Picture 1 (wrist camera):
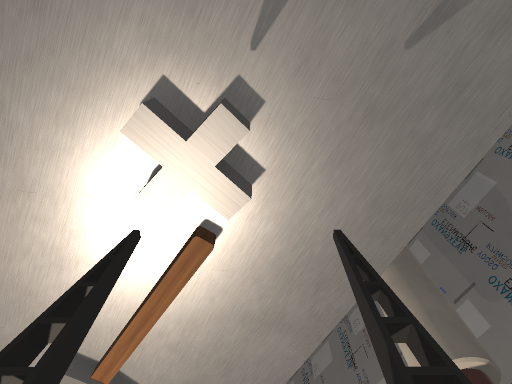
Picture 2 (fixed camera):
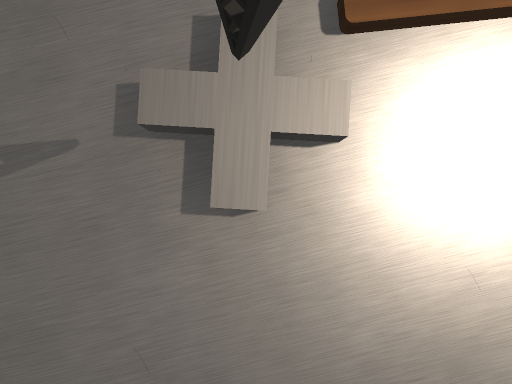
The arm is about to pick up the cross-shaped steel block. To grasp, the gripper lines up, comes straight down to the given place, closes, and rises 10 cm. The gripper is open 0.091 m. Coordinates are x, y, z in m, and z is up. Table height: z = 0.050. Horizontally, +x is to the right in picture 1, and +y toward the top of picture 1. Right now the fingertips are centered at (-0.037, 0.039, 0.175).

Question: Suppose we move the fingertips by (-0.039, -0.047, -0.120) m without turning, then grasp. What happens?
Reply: It slips out as the fingers close.
